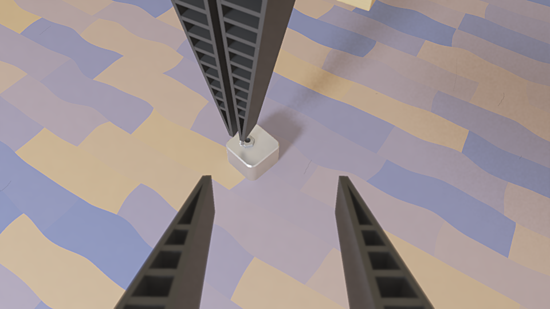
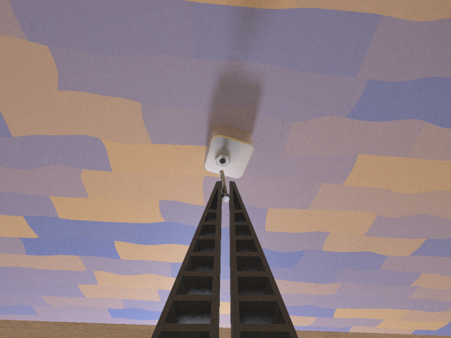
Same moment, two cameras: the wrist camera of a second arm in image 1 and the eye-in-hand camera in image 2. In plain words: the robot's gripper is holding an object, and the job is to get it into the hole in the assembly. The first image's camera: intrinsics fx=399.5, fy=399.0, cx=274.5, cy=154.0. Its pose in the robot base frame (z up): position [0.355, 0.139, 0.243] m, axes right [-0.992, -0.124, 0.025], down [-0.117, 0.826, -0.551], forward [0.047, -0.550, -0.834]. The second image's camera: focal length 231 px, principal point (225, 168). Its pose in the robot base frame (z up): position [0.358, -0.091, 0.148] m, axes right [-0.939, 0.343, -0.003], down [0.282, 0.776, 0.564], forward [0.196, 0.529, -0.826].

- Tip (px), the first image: (241, 144)
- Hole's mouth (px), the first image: (247, 140)
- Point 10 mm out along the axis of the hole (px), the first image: (247, 131)
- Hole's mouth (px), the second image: (222, 161)
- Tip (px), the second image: (221, 171)
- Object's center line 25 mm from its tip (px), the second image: (225, 197)
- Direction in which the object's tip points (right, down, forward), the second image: [-0.10, -0.57, 0.82]
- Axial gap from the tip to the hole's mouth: 3 mm
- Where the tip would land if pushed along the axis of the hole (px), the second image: (221, 169)
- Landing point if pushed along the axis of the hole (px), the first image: (242, 146)

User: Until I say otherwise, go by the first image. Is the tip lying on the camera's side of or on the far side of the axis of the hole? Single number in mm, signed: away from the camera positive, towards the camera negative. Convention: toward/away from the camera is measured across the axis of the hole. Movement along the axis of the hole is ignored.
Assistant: -5

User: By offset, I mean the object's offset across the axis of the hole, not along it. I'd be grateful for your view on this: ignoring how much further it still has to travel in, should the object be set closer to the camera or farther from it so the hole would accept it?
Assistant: farther

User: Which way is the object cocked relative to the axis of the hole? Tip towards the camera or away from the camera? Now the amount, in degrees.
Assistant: Unclear from this view: probably between 35 degrees towards and 16 degrees away. A closer look or another angle would help.

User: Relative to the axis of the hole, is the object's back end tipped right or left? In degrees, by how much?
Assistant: Can't tell exactly from this view: somewhere between 8 degrees left and 39 degrees right. I'd look again from closer, or from another side.
